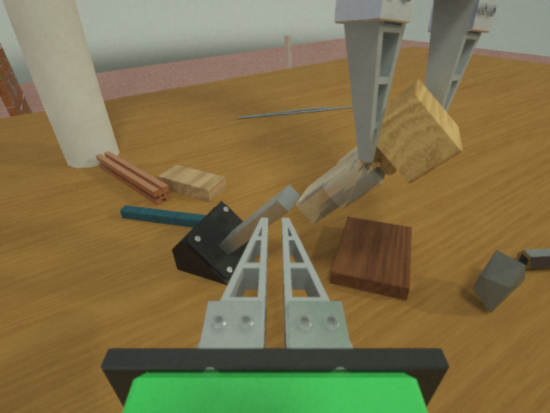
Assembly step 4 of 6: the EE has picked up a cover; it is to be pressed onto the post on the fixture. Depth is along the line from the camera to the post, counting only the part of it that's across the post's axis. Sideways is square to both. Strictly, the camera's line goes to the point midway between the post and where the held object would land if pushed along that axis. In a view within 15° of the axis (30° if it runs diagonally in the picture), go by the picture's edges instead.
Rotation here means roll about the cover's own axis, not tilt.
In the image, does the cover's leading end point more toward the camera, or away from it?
Away
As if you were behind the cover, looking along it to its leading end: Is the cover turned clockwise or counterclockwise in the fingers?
Counterclockwise
